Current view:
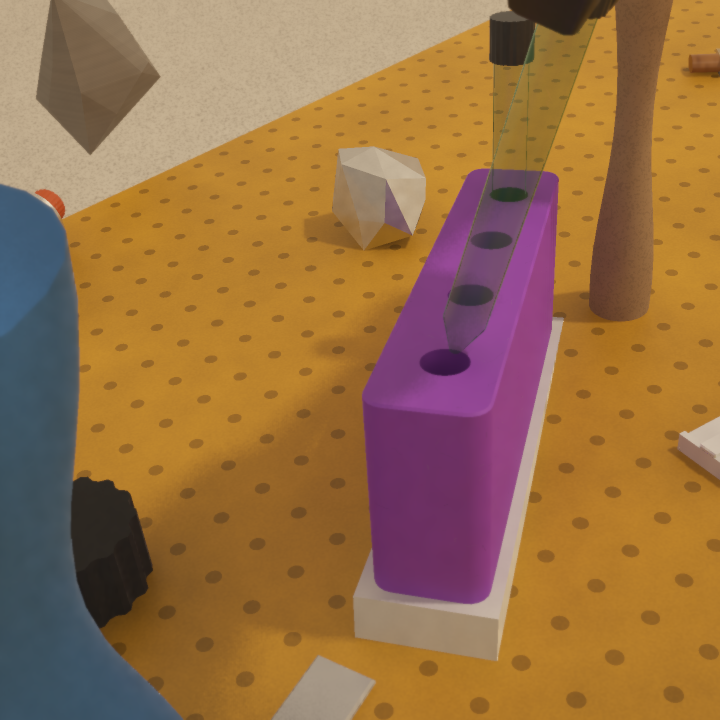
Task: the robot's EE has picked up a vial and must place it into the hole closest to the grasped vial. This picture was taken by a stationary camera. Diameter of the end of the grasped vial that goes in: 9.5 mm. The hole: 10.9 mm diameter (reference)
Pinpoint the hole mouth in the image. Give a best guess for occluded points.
(445, 362)
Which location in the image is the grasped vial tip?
(454, 350)
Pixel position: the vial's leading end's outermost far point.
(454, 347)
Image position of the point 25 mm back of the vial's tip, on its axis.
(486, 257)
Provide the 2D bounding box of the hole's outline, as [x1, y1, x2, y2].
[419, 348, 470, 375]
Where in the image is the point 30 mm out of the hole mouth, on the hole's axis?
(443, 233)
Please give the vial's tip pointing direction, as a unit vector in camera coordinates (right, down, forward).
[-0.19, 0.74, 0.65]
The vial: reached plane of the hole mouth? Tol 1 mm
yes
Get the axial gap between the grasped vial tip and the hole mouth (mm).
0.5
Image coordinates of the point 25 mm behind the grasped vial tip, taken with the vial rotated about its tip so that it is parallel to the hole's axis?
(453, 245)
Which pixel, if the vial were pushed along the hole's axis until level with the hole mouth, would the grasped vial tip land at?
(454, 352)
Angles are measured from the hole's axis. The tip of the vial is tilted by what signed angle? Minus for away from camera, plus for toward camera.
-8.8°
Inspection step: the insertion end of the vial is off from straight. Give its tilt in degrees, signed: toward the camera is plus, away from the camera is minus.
-8.8°
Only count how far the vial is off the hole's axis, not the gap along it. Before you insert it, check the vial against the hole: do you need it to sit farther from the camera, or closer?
Closer
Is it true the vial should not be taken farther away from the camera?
Yes
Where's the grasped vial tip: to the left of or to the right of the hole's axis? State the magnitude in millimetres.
2.1 mm right
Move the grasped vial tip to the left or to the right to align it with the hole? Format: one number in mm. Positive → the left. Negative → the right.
2.1
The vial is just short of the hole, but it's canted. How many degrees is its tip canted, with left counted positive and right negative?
+15.0°
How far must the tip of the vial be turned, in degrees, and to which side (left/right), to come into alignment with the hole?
15.0 degrees, right
